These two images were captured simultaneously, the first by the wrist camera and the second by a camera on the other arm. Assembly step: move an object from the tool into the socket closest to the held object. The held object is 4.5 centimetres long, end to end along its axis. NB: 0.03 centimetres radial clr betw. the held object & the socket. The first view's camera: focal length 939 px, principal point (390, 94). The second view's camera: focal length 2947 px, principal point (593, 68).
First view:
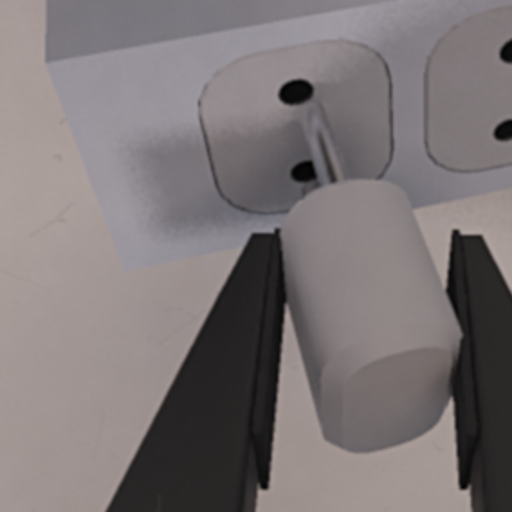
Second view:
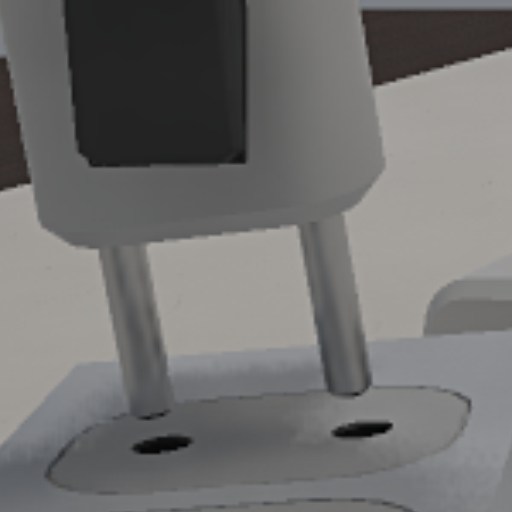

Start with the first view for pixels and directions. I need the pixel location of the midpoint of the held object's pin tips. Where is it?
(311, 149)
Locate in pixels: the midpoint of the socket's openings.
(301, 133)
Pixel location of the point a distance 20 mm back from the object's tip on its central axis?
(344, 248)
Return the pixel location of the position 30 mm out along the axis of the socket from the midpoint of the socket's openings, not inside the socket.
(339, 281)
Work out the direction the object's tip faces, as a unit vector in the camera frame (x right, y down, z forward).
[-0.30, -0.70, 0.65]
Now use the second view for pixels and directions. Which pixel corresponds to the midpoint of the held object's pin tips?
(251, 402)
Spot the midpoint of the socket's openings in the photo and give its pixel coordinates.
(262, 437)
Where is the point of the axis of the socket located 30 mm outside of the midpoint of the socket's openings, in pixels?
(225, 121)
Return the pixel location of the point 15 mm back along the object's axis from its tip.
(223, 248)
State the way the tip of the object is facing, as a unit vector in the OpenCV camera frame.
[0.15, 0.97, 0.20]
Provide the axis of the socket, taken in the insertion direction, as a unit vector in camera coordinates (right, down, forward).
[0.10, 0.98, 0.15]
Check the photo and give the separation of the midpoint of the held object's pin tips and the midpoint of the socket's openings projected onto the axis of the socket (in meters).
0.0036
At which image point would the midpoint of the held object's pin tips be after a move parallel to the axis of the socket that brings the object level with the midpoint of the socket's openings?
(255, 440)
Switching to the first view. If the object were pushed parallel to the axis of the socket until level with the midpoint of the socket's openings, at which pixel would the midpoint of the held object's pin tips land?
(307, 134)
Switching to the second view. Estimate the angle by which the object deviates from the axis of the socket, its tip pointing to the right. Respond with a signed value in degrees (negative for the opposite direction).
3
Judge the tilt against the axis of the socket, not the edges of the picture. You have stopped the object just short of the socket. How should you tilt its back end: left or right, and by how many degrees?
Right, 3°
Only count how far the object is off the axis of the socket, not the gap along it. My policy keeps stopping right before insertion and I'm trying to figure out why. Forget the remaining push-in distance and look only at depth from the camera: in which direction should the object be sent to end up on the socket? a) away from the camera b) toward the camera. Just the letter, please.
a
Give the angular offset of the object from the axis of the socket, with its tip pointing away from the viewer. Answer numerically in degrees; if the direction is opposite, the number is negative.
2
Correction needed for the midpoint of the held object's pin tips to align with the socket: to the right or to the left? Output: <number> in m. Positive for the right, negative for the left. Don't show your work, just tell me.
0.0006
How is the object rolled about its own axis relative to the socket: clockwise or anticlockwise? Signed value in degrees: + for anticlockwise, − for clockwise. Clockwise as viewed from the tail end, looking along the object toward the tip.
-3
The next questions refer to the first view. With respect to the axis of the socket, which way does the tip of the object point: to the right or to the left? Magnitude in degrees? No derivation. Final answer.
3° left
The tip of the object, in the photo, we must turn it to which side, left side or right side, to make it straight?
right
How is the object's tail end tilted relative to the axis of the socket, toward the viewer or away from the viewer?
away
